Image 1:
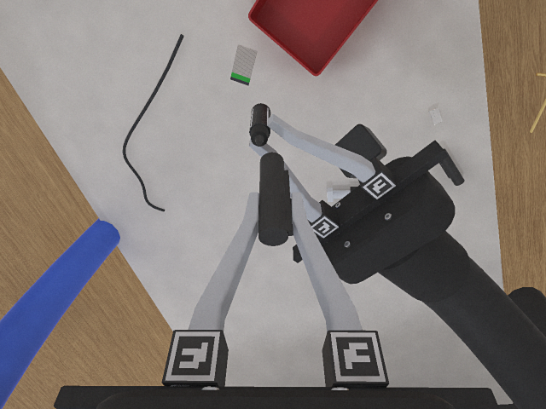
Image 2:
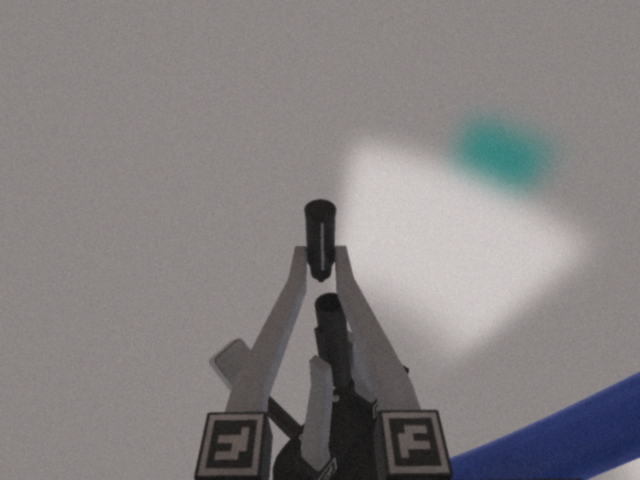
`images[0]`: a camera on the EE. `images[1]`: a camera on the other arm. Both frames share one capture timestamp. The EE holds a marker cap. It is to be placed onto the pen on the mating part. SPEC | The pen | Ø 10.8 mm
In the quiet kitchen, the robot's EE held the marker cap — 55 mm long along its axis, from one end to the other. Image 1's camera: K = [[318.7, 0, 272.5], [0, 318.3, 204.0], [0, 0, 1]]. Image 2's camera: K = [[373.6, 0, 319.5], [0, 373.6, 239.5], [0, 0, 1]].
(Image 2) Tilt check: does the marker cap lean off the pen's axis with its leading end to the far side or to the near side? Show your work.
Leading end at (329, 302)
50 mm back along its center line: (337, 370)
If it were straight, that would be at (329, 362)
The difference has a component of 7.8 px to the near side
At about 1.71 px/mm, that's 7.8 / 1.71 = 4.6 mm
Its back end leans asin(4.6 / 50) = 5° that way, so its leading end points to the far side
Answer: Far side
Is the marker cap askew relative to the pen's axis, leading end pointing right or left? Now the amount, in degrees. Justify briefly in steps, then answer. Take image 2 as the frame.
Leading end at (329, 302)
50 mm back along its center line: (337, 370)
If it were straight, that would be at (329, 362)
The difference has a component of 8.5 px right
At about 1.88 px/mm, that's 8.5 / 1.88 = 4.5 mm
Its back end leans asin(4.5 / 50) = 5° that way, so its leading end points left
Answer: Left, 5°
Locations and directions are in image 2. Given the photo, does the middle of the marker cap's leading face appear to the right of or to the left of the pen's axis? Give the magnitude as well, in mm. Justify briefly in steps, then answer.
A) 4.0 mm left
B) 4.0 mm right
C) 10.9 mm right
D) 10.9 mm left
Leading end at (329, 302), pen at (321, 280)
Gap along the axis ≈ 1.1 mm
Pushed straight on, it lands at (329, 301)
Its miss has a component of 8.6 px right
Scale that way ≈ 2.17 px/mm
Offset = 8.6 / 2.17 = 4.0 mm
Answer: B
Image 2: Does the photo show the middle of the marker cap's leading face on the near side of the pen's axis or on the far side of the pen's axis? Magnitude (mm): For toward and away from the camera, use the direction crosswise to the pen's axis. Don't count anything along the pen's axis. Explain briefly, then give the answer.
Image 2: leading end at (329, 302), pen at (321, 280)
Image 1: leading end at (271, 161), pen at (259, 143)
Let g be the gap along the axis, d the offset away from image 2's camera, and s the offset to the right in image 2
s ≈ 4.0 mm
In image 2 it looks 10.2 mm out along the axis: 0.68 g - 0.73 d + 0.01 s = 10.2
In image 1 it looks 8.1 mm across the axis (right is positive): -0.81 d - 0.58 s = 8.1
Solving: g = 1.1 mm, d = -12.9 mm
Answer: Near side, 12.9 mm
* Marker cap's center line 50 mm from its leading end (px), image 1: (273, 228)
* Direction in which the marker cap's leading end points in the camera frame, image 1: [-0.01, -0.73, 0.69]
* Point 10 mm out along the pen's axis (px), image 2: (321, 294)
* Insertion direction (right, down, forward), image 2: [-0.01, -0.75, -0.66]
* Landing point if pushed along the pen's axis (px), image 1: (271, 160)
